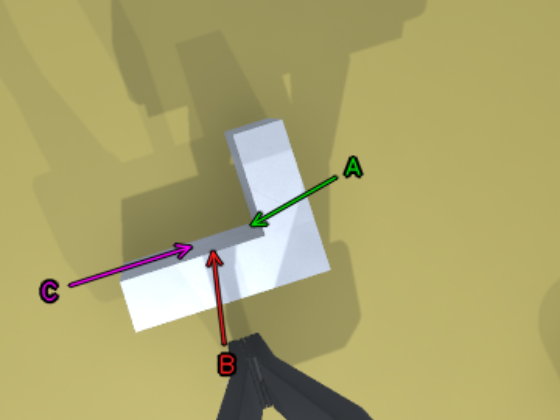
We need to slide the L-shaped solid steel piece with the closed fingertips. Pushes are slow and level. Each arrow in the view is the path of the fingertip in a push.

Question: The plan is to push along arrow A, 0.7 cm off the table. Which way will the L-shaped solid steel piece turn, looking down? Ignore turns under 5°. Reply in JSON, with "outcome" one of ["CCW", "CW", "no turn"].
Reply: {"outcome": "no turn"}

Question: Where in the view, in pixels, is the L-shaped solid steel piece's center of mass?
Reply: [236, 234]

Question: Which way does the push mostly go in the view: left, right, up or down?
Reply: left
